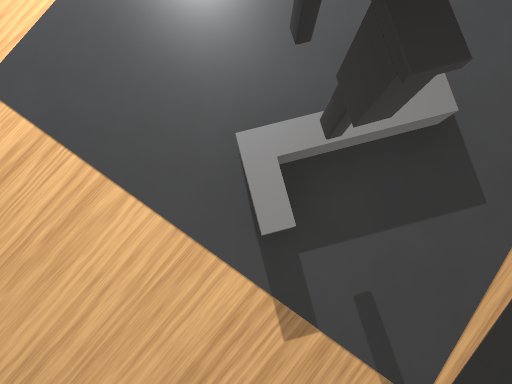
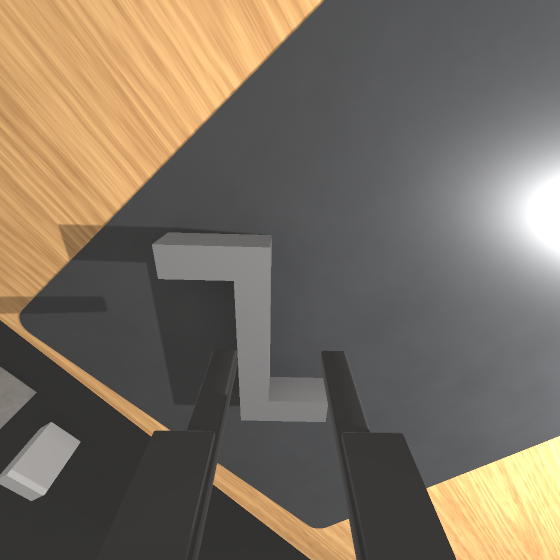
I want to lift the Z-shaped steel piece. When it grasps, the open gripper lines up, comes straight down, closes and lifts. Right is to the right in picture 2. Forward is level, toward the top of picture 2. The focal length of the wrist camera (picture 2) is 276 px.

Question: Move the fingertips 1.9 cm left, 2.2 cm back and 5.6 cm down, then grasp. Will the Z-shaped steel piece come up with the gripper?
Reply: Yes.

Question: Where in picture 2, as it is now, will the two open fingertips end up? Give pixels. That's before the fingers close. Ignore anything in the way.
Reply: (226, 330) and (286, 331)

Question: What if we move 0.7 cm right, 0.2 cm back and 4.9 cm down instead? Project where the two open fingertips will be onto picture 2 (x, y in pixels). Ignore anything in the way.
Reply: (257, 313) and (321, 313)

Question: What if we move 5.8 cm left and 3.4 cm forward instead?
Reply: (122, 306) and (213, 306)

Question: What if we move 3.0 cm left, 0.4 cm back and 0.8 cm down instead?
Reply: (191, 351) and (270, 352)

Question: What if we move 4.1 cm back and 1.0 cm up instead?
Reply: (239, 420) and (318, 421)

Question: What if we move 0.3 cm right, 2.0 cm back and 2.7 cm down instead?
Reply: (249, 353) and (318, 353)

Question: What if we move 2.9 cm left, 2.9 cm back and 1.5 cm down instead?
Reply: (201, 375) and (272, 375)

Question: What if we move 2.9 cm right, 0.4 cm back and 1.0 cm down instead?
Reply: (287, 350) and (365, 351)

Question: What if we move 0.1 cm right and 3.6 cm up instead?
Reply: (228, 410) and (333, 411)
